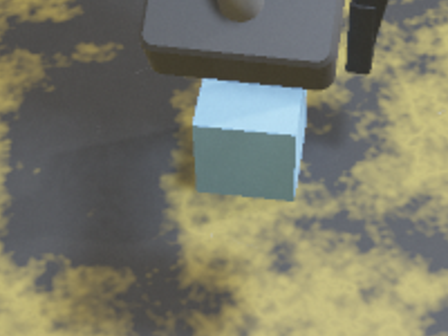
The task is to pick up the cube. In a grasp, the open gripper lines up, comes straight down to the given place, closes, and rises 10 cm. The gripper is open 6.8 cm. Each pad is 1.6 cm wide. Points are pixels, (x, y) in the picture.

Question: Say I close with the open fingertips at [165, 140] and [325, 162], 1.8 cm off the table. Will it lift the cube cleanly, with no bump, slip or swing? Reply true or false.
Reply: true
